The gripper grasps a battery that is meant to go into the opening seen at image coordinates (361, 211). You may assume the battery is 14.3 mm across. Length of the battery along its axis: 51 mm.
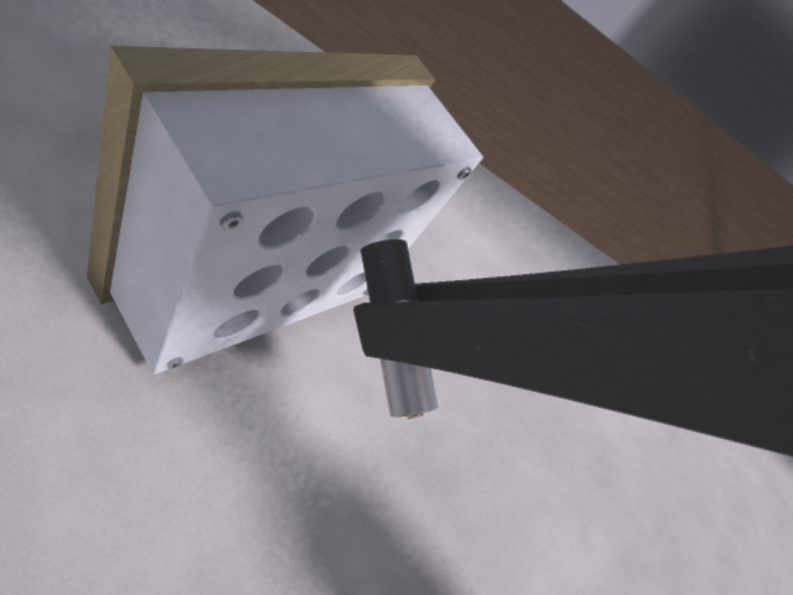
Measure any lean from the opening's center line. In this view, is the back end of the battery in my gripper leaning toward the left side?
Yes

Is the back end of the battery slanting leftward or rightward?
It slants leftward.

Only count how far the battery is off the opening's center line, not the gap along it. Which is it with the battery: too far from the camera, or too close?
Too far from the camera, 12.9 mm.

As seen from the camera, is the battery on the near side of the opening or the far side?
far

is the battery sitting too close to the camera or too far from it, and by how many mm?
too far from the camera, 12.9 mm

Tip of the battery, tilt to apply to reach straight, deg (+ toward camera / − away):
-5°

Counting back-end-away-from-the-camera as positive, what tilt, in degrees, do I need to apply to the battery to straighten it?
-5 degrees

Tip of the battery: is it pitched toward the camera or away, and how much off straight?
Toward, 5°
